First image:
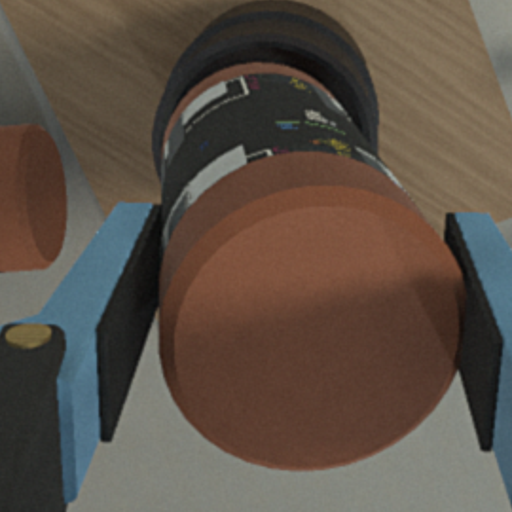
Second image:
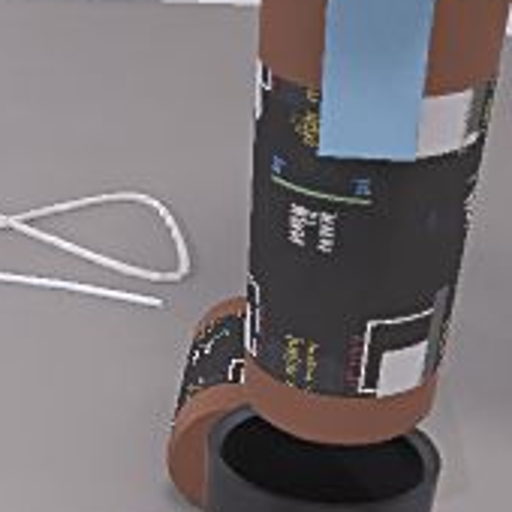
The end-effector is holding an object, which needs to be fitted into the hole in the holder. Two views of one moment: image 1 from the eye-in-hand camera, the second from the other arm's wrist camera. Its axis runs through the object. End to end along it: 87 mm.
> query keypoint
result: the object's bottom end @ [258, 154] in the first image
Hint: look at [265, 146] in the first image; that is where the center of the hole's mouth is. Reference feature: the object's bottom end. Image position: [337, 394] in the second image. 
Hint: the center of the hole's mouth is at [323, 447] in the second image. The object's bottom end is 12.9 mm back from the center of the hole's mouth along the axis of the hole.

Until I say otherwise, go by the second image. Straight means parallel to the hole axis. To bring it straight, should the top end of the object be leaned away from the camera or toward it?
Lean it 9 degrees away from the camera.
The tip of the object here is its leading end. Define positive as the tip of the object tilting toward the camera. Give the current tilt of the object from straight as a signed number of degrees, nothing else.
-9
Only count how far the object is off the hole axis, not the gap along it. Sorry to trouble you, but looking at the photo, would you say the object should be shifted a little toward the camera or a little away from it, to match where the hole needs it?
toward
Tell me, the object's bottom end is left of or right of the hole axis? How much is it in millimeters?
1 mm right
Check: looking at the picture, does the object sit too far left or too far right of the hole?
Too far right
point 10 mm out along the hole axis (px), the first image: [263, 157]
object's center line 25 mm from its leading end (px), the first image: [270, 190]
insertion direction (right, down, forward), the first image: [-0.01, -0.26, 0.97]
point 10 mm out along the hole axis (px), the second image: [329, 407]
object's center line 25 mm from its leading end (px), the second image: [349, 290]
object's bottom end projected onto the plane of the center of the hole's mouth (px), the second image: [330, 446]
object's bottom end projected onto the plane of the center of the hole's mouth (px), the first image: [261, 140]
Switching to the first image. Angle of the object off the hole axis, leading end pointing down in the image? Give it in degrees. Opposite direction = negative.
-1
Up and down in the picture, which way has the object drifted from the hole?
Up
